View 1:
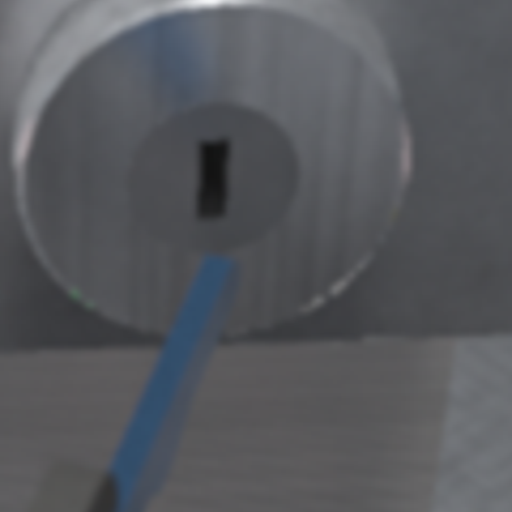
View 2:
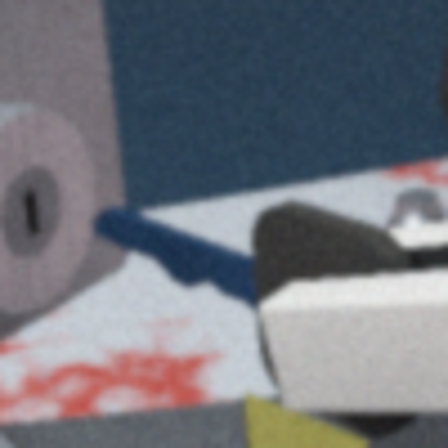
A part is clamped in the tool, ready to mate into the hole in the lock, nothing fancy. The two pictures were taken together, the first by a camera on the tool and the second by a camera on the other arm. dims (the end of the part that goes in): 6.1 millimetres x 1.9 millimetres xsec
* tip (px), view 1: [226, 272]
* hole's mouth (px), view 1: [212, 179]
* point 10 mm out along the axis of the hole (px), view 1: [225, 261]
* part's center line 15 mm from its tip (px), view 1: [169, 402]
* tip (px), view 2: [99, 224]
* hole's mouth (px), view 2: [31, 212]
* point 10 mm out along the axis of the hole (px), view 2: [92, 223]
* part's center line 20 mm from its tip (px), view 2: [195, 263]
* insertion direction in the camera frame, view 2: [-0.77, -0.05, 0.64]
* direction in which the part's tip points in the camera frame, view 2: [-0.52, -0.11, 0.84]
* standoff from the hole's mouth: 11.2 mm
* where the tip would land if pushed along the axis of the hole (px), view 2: [31, 212]
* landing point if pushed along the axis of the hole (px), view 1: [212, 179]
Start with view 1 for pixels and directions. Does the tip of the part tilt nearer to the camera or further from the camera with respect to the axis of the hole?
further
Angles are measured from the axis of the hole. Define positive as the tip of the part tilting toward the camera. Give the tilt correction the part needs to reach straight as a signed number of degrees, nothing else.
5
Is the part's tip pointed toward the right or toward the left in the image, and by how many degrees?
Toward the right, 18°
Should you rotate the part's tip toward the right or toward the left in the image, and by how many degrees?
Toward the left, 18°
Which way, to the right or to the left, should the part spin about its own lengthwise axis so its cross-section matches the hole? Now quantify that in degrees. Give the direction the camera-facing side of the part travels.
2° left
